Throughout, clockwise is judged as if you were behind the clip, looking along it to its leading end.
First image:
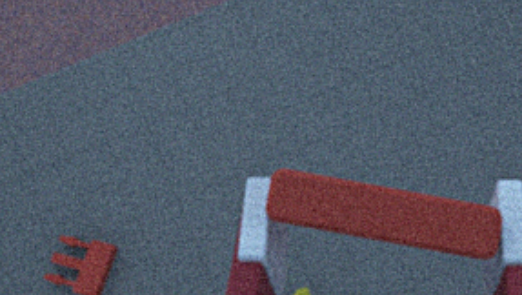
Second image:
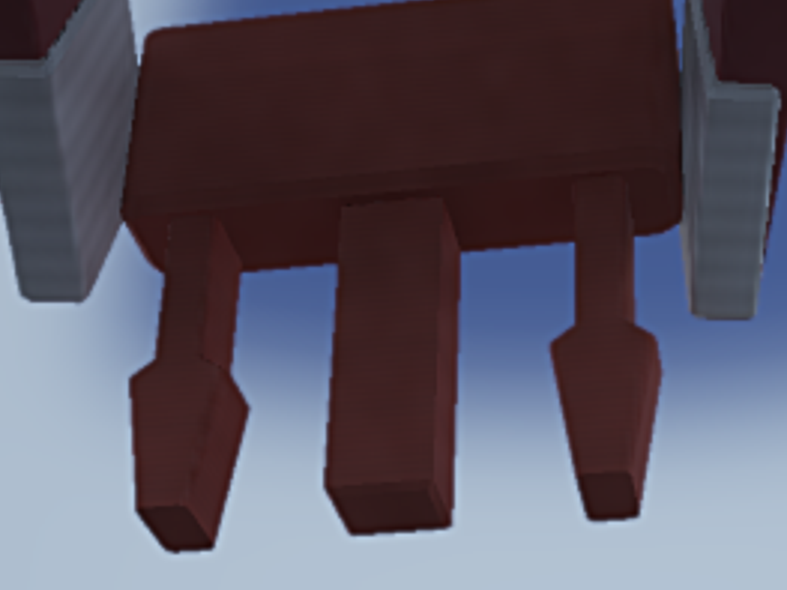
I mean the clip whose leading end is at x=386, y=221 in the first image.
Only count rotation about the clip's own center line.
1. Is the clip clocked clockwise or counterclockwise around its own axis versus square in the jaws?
clockwise
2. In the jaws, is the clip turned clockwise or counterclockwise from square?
clockwise
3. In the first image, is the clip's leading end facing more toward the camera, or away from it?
away
